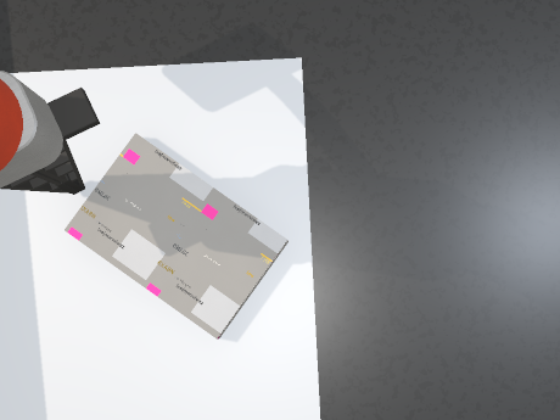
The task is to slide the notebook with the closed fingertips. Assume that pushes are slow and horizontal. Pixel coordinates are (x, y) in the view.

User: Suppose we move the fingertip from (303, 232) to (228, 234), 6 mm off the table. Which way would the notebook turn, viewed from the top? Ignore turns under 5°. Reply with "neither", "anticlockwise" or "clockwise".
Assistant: clockwise
